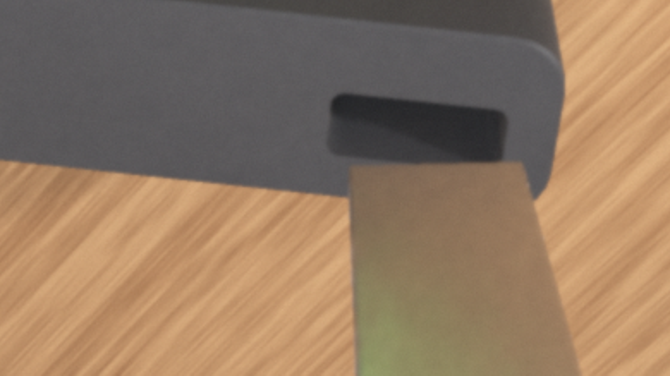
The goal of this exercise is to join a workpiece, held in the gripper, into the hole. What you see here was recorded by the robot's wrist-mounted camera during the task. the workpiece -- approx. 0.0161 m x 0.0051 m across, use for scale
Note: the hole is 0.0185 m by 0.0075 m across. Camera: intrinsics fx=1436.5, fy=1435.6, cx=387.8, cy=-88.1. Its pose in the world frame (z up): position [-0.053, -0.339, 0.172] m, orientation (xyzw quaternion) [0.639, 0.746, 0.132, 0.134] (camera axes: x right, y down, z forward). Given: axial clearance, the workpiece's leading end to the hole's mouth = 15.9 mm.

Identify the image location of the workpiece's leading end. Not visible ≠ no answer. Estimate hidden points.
[435, 187]
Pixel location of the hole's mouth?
[416, 132]
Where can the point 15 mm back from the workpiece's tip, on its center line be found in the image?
[449, 277]
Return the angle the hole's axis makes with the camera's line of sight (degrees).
30
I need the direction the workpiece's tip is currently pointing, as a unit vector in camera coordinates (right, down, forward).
[-0.05, -0.32, 0.95]
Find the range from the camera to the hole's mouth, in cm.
15.1 cm
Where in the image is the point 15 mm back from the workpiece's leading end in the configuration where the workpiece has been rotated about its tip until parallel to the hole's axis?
[435, 285]
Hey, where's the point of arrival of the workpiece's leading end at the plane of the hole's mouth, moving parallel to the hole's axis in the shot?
[435, 102]
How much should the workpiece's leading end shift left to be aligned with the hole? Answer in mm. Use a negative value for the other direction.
1.9
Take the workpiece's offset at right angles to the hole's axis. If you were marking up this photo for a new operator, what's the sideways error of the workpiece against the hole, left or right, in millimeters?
Right, 1.9 mm
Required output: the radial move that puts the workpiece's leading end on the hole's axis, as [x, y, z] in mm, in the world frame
[3.8, -1.4, 0.0]
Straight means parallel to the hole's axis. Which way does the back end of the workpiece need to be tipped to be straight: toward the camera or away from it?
The back end needs to be tipped away from the camera.
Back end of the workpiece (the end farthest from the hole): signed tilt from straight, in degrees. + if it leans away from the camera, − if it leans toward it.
-3°
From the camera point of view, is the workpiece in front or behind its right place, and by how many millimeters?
In front, 3.6 mm
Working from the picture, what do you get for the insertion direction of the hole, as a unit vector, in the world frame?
[0.00, 0.00, -1.00]
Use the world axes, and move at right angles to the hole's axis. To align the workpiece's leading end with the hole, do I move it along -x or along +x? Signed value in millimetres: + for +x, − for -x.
3.8
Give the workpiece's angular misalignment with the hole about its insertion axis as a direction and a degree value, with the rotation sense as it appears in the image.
anticlockwise 6 deg
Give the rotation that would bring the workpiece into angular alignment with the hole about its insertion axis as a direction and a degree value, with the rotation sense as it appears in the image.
clockwise 6 deg
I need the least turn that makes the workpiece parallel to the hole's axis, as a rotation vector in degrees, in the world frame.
[4, 4, 0]
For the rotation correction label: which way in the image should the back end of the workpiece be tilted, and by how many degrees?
Left, 4°
